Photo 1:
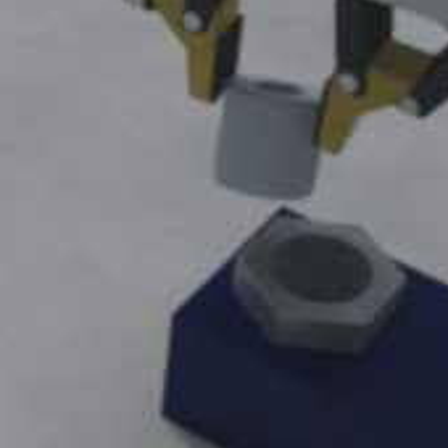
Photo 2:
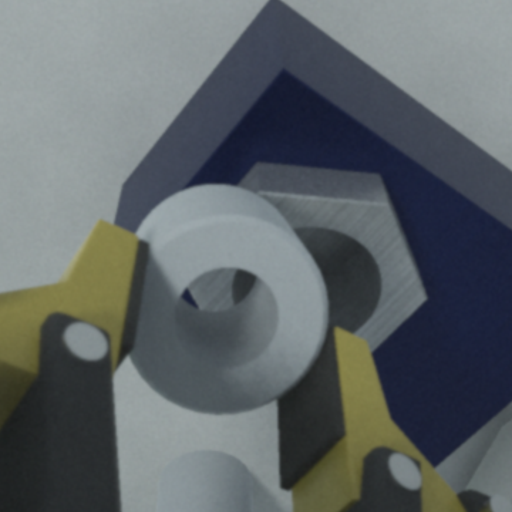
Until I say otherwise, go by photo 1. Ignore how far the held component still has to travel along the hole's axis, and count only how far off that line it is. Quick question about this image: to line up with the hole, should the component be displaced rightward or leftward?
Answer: It should be displaced rightward.

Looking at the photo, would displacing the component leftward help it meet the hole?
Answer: No

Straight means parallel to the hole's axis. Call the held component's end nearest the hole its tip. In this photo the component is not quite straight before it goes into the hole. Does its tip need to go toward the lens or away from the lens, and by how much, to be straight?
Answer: Away from the lens, 21°

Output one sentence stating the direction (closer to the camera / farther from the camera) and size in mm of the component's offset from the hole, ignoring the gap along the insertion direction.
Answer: The component is 10.9 mm farther from the camera.

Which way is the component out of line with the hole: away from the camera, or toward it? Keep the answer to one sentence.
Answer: It is out of line away from the camera.
